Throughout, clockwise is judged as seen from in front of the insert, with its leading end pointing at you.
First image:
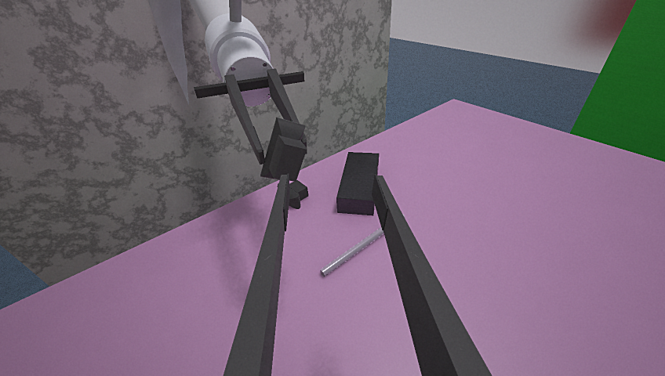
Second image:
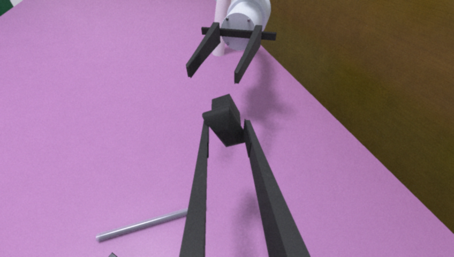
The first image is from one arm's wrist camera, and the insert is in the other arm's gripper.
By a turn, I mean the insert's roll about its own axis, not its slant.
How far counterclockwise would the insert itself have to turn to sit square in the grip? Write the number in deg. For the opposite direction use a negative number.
26
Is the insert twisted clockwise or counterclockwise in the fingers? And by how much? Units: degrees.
clockwise, 26°
